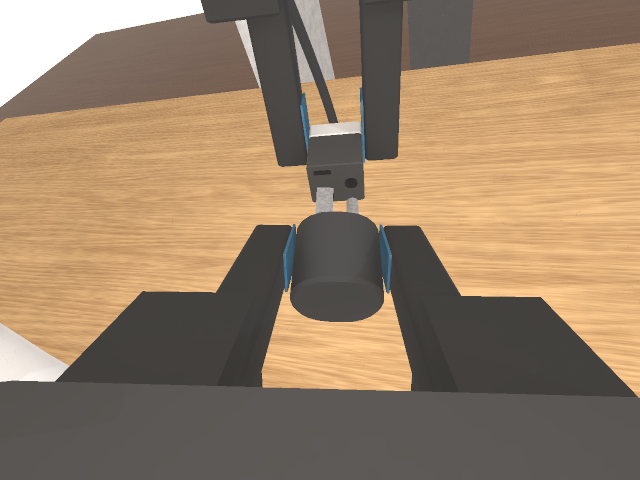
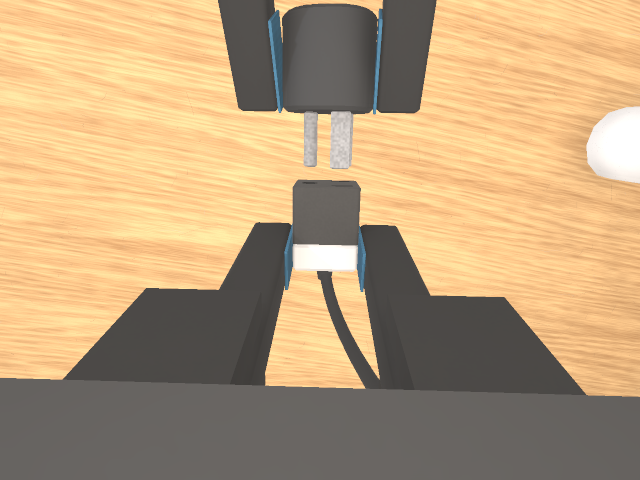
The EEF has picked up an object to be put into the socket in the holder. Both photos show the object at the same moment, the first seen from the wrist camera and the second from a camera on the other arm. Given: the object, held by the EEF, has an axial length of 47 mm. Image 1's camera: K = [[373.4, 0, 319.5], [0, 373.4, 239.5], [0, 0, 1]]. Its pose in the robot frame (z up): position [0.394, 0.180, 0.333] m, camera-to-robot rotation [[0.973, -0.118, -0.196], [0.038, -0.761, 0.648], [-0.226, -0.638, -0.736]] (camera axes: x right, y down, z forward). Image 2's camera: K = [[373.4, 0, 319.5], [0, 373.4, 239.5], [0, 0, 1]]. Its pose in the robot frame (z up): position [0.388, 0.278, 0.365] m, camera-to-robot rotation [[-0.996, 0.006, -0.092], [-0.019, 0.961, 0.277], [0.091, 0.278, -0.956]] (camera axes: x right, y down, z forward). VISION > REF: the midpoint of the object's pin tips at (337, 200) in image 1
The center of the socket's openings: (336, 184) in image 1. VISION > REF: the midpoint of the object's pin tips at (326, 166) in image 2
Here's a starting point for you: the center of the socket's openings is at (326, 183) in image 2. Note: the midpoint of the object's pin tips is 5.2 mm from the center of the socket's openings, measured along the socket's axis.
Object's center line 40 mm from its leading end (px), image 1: (336, 284)
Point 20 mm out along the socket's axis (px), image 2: (328, 122)
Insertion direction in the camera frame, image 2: [-0.02, 0.96, 0.27]
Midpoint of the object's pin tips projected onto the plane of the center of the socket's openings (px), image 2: (326, 181)
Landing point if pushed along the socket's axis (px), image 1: (337, 191)

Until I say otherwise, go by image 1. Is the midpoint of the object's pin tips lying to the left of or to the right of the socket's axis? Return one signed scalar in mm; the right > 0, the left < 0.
0.5

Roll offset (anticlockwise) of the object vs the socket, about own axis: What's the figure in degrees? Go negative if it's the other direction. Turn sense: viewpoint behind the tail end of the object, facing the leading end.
-8

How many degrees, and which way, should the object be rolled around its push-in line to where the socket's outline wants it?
8° counterclockwise.

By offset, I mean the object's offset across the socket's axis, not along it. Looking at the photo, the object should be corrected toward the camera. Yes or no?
Yes

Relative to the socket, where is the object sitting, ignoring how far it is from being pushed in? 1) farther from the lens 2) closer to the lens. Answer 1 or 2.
1

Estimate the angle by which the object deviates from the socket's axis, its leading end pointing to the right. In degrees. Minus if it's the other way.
0
